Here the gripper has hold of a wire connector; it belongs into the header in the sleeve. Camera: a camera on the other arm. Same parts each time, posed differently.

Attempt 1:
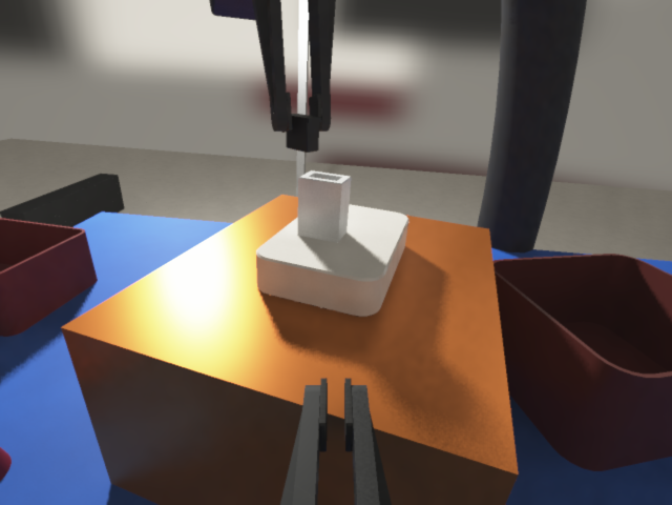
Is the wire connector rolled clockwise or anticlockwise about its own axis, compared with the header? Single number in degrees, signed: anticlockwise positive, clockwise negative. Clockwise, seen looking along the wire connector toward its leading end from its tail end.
-22
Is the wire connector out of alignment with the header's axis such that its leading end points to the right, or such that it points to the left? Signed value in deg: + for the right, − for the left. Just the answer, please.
0
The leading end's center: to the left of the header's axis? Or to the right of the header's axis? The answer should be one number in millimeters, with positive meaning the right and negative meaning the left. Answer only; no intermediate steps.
-12.1
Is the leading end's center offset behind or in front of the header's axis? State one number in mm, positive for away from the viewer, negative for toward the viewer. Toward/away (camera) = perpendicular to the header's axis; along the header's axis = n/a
+4.4
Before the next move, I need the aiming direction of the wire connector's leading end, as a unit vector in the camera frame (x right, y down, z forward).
[-0.06, 0.90, 0.44]

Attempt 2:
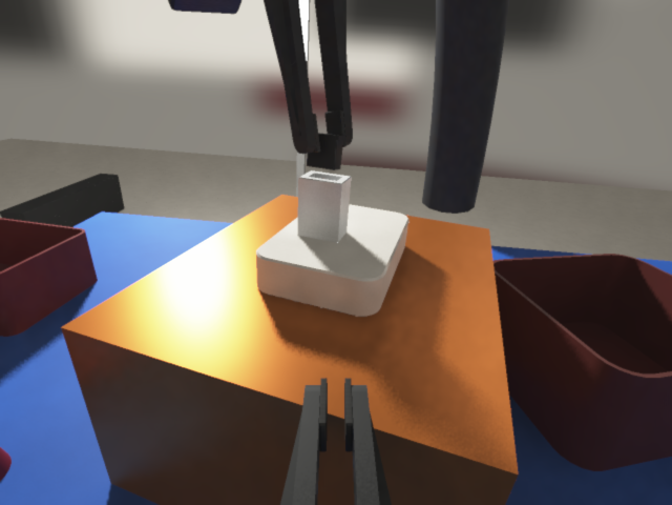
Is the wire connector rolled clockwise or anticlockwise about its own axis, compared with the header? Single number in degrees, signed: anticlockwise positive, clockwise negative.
-5
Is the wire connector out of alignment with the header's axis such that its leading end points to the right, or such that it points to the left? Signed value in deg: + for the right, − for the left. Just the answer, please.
-2
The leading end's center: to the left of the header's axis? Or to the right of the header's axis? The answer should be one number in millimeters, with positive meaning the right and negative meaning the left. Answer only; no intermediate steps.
-1.2
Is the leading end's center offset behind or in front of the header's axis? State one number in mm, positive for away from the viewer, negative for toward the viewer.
-4.3
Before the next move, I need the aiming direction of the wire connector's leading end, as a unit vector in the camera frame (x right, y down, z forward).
[-0.10, 0.94, 0.32]

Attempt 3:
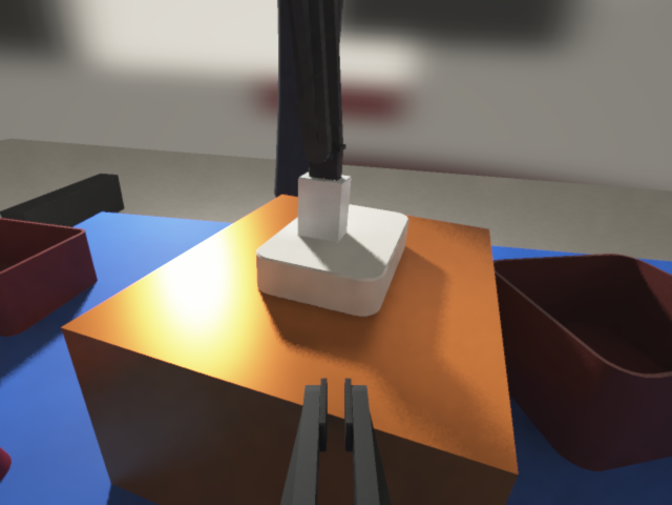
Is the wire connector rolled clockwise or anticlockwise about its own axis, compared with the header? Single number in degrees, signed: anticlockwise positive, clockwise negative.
0
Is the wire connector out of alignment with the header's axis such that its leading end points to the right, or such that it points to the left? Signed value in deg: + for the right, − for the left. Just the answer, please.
0
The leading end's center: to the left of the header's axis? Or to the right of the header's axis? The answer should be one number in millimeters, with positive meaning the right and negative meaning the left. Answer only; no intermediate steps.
-0.1
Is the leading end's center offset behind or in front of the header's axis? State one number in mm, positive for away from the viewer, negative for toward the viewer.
-0.1
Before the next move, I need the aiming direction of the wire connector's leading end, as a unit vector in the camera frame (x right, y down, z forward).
[-0.06, 0.90, 0.44]

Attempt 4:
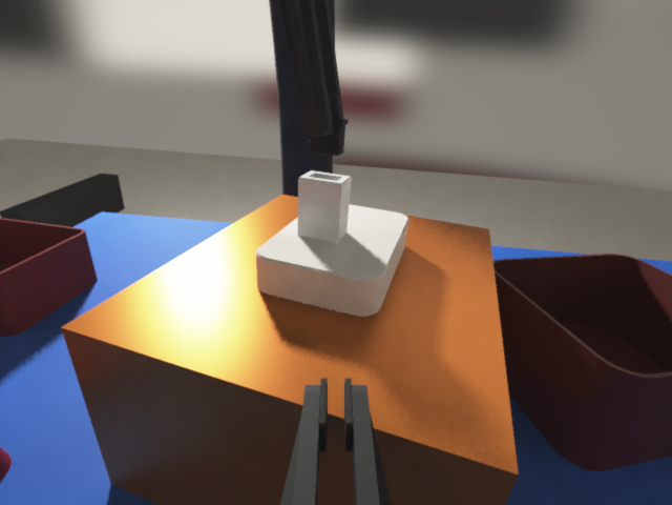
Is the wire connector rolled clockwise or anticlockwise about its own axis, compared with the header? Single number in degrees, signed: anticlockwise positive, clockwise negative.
0
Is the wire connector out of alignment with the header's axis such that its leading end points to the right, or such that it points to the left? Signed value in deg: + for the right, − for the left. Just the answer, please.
0
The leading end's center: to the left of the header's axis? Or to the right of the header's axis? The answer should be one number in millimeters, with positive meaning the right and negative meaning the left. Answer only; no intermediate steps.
0.0
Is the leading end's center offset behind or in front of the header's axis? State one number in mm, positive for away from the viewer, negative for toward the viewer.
0.0
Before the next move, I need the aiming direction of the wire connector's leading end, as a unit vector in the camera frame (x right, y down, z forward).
[-0.06, 0.90, 0.44]
